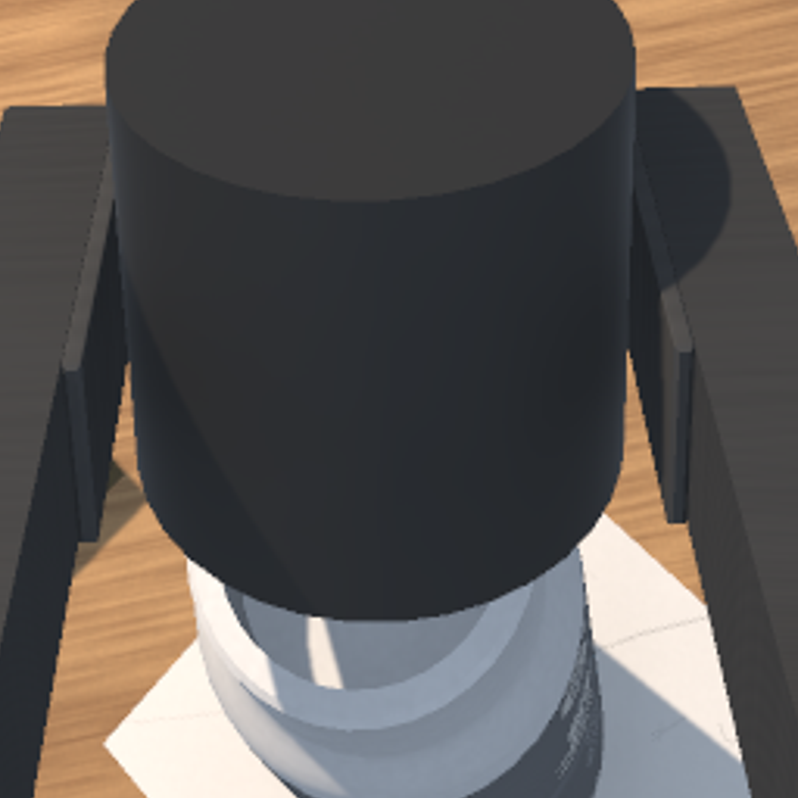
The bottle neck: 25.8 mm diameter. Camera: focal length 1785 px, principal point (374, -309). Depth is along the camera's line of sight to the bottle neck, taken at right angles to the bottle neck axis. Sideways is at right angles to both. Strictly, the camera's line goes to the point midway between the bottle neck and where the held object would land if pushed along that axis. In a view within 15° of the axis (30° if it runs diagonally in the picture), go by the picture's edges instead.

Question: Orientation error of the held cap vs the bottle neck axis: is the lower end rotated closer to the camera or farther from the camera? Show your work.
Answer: Lower end at (380, 426)
20 mm back along its center line: (373, 169)
If it were straight, that would be at (337, 315)
The difference has a component of 135.4 px farther from the camera
At about 15.74 px/mm, that's 135.4 / 15.74 = 8.6 mm
Its top leans asin(8.6 / 20) = 25° that way, so its lower end points closer to the camera
Answer: closer
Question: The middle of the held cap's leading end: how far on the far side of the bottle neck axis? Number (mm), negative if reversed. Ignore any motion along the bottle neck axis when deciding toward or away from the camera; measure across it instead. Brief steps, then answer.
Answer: Lower end at (380, 426), bottle neck at (360, 524)
Gap along the axis ≈ 14.5 mm
Pushed straight on, it lands at (404, 490)
Its miss has a component of 10.5 px farther from the camera
Scale that way ≈ 14.35 px/mm
Offset = 10.5 / 14.35 = 0.7 mm
Answer: 0.7
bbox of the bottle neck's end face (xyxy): [192, 352, 531, 719]
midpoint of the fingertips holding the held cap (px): (373, 167)
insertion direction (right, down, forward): [0.13, 0.63, 0.76]
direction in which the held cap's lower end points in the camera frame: [0.02, 0.94, 0.34]
